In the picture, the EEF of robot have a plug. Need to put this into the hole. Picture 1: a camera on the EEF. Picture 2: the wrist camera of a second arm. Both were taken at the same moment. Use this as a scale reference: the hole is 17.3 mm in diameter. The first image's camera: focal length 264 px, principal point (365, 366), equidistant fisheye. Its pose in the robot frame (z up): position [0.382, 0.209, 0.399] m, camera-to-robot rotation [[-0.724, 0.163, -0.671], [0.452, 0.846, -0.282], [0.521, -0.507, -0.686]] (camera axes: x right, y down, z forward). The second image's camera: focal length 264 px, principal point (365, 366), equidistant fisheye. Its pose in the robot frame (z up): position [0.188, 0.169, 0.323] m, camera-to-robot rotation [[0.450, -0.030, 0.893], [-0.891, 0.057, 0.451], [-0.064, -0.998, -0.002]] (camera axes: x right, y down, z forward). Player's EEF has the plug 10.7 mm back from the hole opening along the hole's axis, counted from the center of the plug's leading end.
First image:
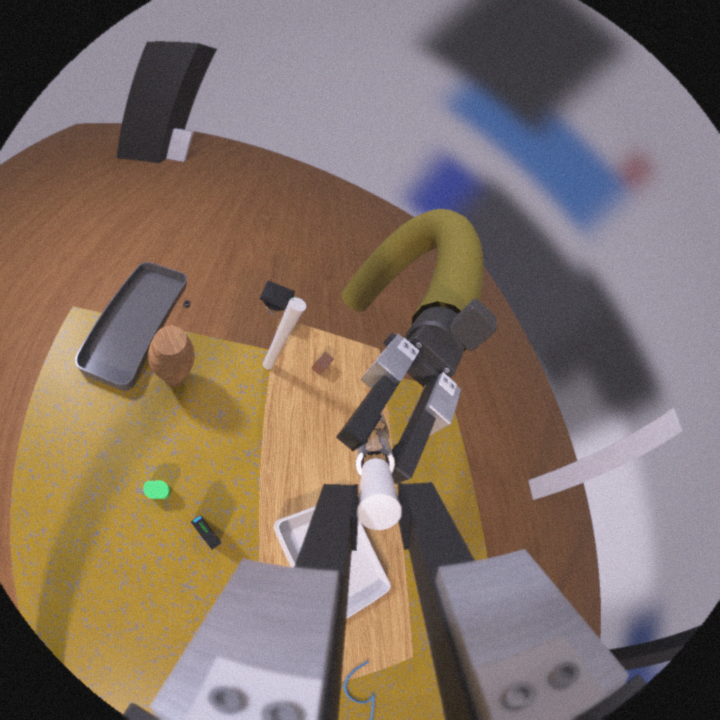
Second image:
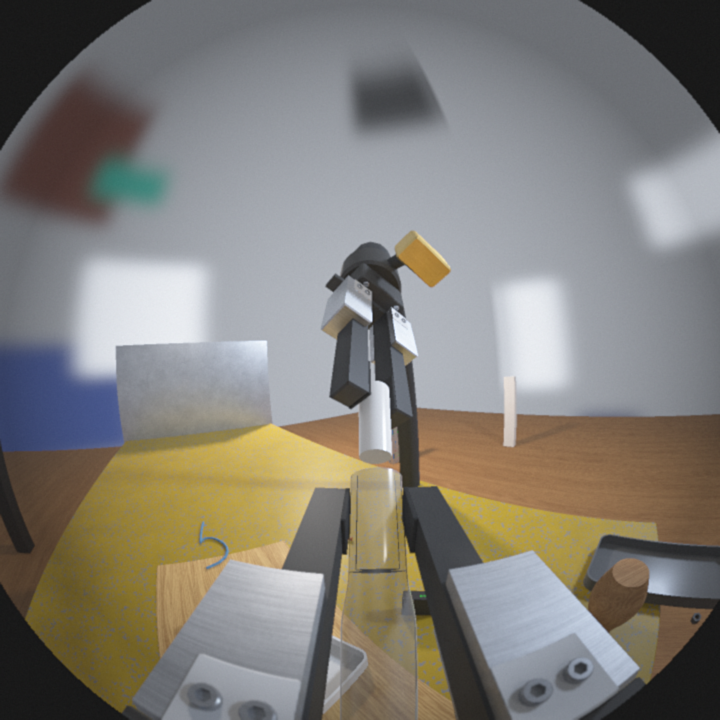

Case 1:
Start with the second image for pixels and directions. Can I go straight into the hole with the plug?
Yes. It's lined up and straight, so guide it straight in.
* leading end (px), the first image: (375, 471)
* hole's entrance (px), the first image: (375, 464)
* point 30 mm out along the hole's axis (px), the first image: (377, 487)
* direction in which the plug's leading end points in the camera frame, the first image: [0.00, -0.02, 1.00]
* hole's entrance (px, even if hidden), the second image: (376, 477)
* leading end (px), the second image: (375, 457)
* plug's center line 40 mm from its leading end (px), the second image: (373, 394)
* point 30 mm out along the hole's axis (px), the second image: (374, 424)
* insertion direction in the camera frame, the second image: [0.00, 0.68, -0.74]
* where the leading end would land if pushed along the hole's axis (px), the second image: (376, 477)
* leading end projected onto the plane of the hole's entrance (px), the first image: (375, 464)
